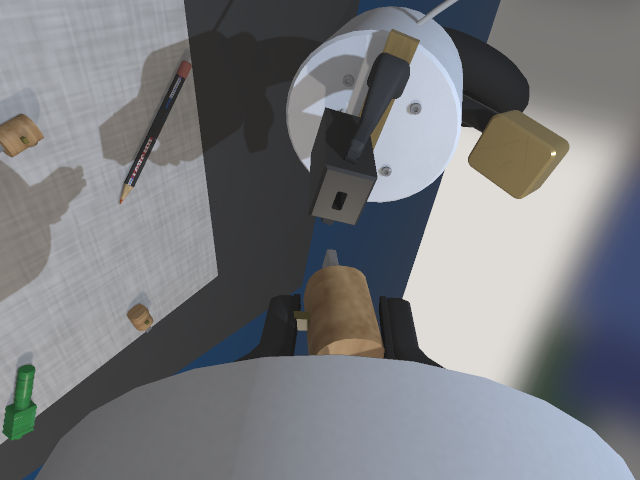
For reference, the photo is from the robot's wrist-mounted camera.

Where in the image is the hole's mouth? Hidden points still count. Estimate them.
[339, 201]

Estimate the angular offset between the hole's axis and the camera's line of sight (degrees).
37.1

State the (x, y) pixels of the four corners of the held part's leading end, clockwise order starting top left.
[327, 248], [336, 249], [330, 267], [321, 266]

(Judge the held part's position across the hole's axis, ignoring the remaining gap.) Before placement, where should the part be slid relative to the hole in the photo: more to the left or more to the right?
It should be slid more to the right.

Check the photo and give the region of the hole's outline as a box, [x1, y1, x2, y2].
[330, 190, 348, 210]

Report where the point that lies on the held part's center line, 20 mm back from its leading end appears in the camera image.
[337, 307]

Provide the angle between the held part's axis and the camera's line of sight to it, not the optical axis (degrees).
41.9

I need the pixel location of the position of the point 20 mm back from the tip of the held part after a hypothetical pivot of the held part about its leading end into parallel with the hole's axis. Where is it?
[329, 310]

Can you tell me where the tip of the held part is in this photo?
[329, 258]

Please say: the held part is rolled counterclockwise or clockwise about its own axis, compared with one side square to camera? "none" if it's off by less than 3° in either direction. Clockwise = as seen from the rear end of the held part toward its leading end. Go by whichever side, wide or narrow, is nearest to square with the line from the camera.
clockwise

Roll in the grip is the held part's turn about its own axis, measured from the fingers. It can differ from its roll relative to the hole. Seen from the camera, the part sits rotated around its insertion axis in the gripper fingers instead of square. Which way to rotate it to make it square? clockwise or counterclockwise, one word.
counterclockwise

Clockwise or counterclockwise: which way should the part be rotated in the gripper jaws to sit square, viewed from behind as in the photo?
Counterclockwise

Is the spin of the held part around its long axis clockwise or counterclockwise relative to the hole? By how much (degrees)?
3.5° counterclockwise

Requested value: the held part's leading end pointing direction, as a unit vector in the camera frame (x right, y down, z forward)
[-0.12, -0.63, 0.77]

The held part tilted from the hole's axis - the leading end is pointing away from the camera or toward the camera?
away

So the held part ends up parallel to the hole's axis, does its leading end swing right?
yes

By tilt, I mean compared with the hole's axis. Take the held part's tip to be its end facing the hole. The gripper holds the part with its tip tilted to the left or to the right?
The tip is tilted to the left.

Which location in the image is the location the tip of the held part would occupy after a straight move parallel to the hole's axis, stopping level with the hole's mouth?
[328, 200]

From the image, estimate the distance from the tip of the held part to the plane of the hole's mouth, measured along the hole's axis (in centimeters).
2.9

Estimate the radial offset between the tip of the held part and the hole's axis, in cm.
0.4
